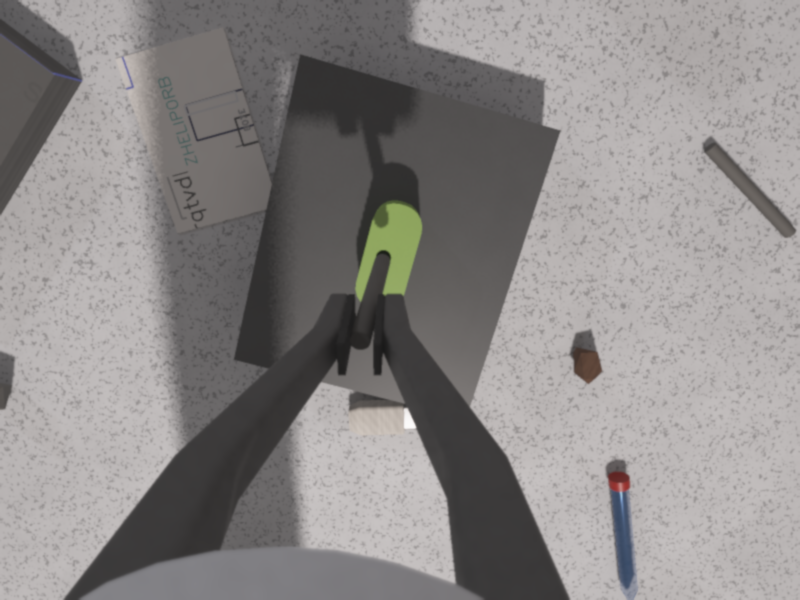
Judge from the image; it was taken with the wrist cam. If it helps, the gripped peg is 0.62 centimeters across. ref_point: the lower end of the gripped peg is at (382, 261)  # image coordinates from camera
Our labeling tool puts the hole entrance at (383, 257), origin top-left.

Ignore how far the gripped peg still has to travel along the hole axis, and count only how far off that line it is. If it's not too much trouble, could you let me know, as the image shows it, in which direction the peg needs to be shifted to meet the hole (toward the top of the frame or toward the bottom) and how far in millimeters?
Toward the bottom of the frame, 1.5 mm
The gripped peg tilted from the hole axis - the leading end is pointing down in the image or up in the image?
Up
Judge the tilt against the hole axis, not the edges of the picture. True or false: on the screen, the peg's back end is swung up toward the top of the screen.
False
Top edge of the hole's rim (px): (383, 249)
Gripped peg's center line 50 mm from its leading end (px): (365, 320)
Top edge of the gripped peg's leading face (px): (382, 253)
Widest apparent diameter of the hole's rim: 16 px
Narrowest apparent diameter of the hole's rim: 15 px
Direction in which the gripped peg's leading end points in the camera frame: [0.07, -0.42, 0.91]
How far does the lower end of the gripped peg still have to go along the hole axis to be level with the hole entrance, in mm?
Hard to tell when looking along the axis: roughly 4 to 28 mm. A side view would settle it.
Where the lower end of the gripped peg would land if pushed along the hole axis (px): (383, 253)
